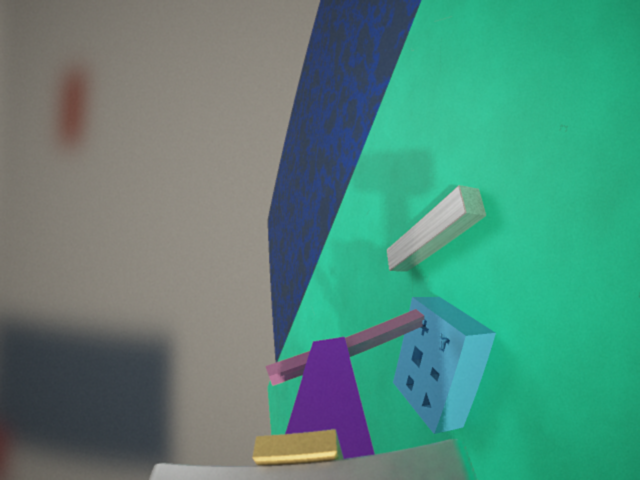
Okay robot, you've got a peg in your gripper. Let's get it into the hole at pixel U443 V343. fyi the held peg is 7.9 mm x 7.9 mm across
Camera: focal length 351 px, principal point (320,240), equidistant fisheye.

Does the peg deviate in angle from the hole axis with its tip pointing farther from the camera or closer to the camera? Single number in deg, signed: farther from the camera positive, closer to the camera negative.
-6
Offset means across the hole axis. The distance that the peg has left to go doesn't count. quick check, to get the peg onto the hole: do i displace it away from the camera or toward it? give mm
toward the camera, 1.7 mm
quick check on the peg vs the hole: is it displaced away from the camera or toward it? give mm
away from the camera, 1.7 mm
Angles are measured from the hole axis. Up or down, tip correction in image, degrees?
Down 19°
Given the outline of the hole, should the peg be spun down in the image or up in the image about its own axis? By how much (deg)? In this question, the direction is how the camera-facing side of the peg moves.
4° up
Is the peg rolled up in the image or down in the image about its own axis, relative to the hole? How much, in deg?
4° down
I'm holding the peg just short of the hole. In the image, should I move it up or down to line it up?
down
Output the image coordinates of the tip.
(420,318)
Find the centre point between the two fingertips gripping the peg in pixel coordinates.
(331,351)
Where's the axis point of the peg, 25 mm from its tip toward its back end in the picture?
(377,337)
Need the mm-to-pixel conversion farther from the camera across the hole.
1.1
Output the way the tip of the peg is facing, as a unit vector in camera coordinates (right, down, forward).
[0.93, -0.28, 0.26]
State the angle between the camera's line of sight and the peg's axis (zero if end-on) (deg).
64
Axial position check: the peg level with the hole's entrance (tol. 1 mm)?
No
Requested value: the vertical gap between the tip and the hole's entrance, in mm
12.6
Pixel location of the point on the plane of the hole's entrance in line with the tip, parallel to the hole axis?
(440,317)
